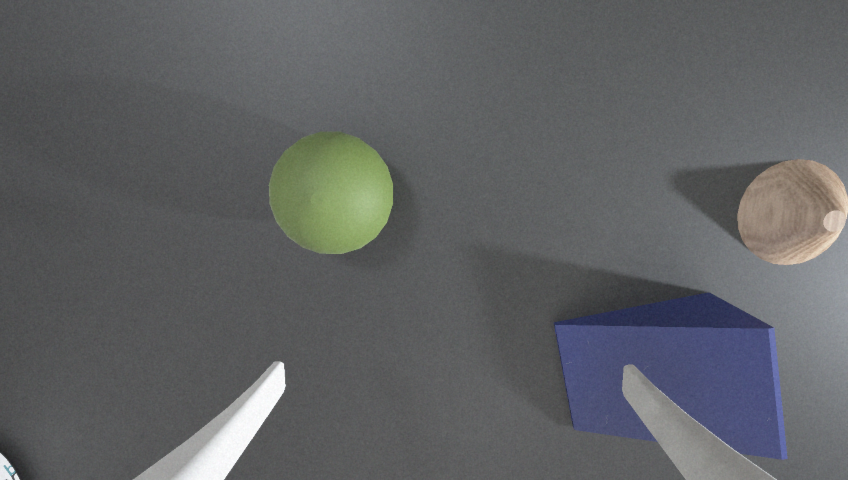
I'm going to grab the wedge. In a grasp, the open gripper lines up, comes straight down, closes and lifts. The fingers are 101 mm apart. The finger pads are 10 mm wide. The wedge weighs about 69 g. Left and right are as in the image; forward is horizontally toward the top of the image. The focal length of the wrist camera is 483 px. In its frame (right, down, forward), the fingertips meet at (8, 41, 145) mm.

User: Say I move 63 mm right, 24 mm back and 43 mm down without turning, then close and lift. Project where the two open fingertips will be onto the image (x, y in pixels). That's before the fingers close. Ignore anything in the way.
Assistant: (481, 384) and (744, 387)

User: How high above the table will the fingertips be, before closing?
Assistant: 25 mm

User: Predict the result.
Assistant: A finger hits the wedge on the way in.
